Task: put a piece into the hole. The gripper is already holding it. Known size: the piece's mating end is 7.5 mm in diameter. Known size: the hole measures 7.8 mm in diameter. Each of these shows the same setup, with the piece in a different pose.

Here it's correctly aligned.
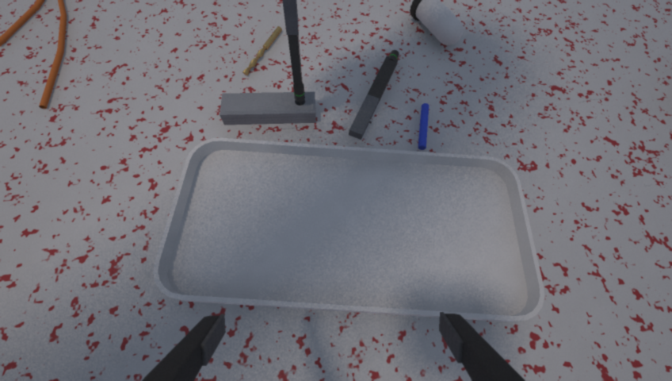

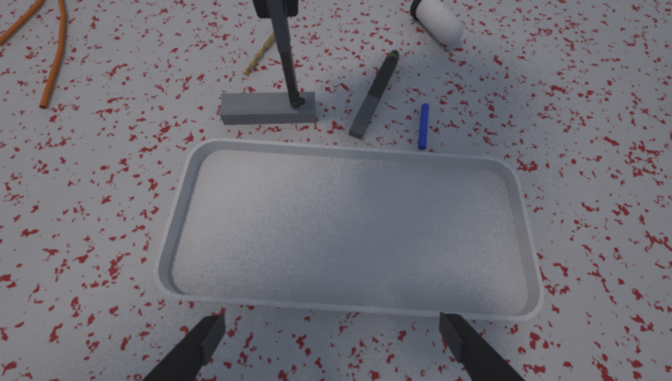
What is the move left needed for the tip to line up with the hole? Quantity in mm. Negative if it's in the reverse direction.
-3.3

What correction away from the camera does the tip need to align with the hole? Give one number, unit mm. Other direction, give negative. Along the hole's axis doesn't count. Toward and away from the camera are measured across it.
4.6
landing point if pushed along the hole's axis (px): (296, 106)
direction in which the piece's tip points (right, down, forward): [-0.02, 0.31, 0.95]

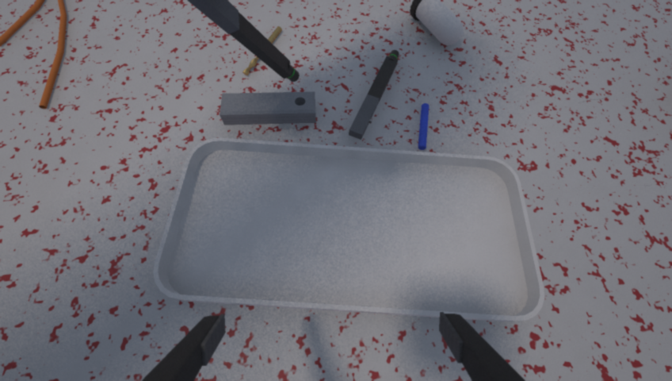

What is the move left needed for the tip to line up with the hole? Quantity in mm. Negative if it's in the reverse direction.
-1.9

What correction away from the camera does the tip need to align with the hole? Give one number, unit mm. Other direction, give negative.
3.7
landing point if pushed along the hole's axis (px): (297, 105)
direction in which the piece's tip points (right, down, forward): [0.40, 0.12, 0.91]

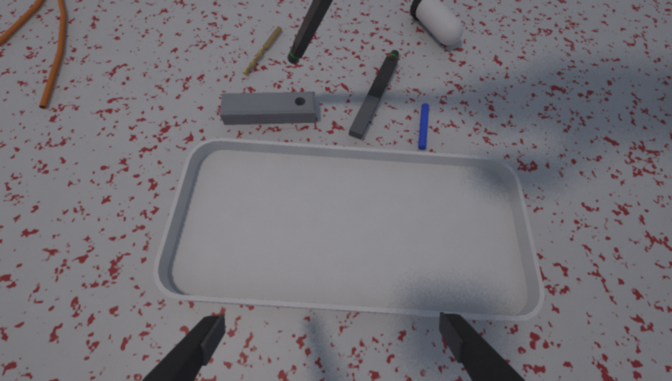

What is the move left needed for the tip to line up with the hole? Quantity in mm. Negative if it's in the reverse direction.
-1.9

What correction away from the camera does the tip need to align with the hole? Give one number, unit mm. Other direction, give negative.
-7.6
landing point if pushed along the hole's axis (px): (296, 93)
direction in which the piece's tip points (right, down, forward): [-0.44, 0.25, 0.86]

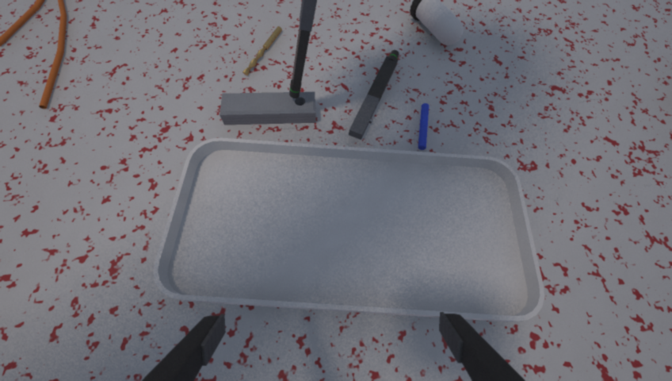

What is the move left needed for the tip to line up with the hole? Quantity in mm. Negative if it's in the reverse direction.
-3.6

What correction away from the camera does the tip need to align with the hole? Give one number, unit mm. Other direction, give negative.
-2.0
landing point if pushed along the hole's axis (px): (294, 99)
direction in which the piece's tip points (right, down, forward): [-0.23, 0.43, 0.87]

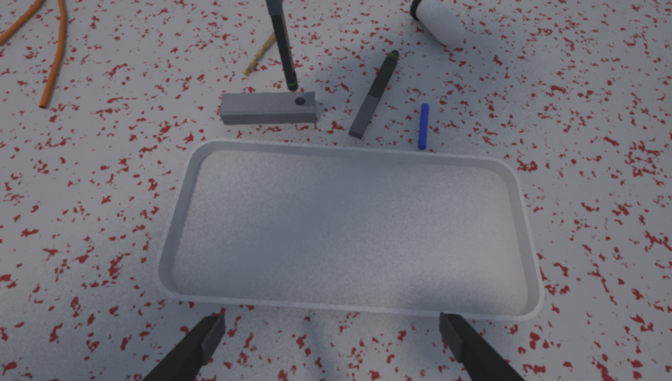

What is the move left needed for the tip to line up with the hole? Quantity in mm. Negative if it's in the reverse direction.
-3.7

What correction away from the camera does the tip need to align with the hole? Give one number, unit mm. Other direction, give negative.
2.5
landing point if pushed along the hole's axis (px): (295, 104)
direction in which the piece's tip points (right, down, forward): [0.03, 0.41, 0.91]

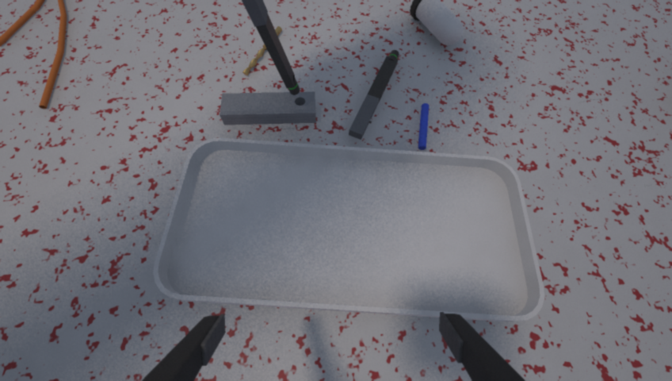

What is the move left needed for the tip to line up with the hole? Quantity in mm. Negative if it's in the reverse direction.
-2.7

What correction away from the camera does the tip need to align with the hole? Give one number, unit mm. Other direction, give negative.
1.0
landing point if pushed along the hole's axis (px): (296, 102)
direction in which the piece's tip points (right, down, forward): [0.20, 0.39, 0.90]

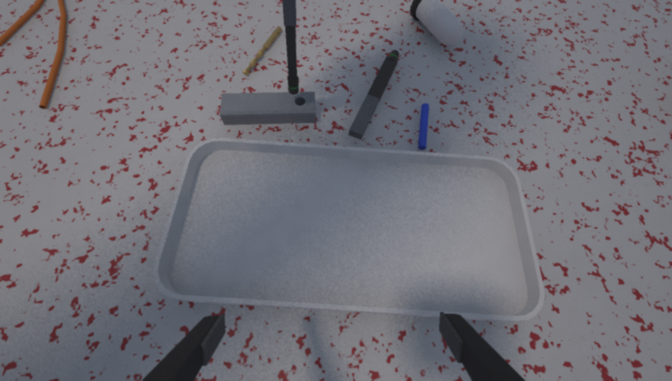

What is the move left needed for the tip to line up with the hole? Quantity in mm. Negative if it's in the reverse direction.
-3.7

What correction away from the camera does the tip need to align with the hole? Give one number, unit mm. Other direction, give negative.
-1.5
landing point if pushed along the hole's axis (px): (294, 100)
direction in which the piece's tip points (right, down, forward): [-0.10, 0.39, 0.92]
